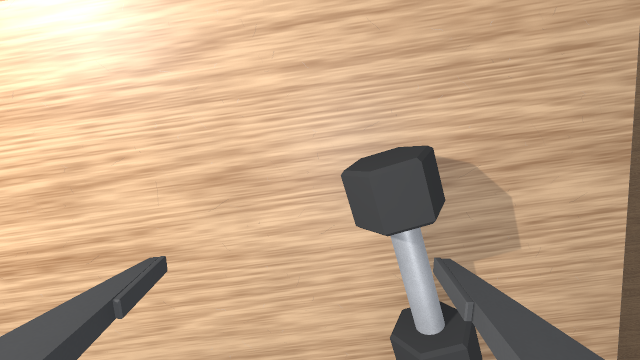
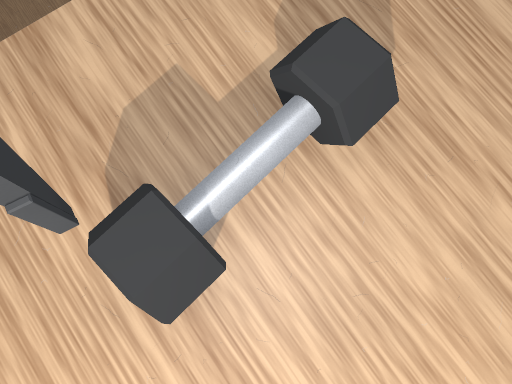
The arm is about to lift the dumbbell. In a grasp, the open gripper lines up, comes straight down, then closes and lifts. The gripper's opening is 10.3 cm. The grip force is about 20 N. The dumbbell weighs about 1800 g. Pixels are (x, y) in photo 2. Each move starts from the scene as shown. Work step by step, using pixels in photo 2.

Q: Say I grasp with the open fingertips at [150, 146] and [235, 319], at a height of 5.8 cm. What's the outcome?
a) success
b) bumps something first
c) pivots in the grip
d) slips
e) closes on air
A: Way in: clear.
The fingers overlap it by 0.4 cm from their tips.
They meet a corner or a slope.
That's too steep for friction to hold.
Answer: d

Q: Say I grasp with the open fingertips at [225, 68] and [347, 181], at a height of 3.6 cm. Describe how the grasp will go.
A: Way in: clear.
The fingers overlap it by 0.7 cm from their tips.
They meet a corner or a slope.
That's too steep for friction to hold.
Answer: It slips out of the fingers as they lift.
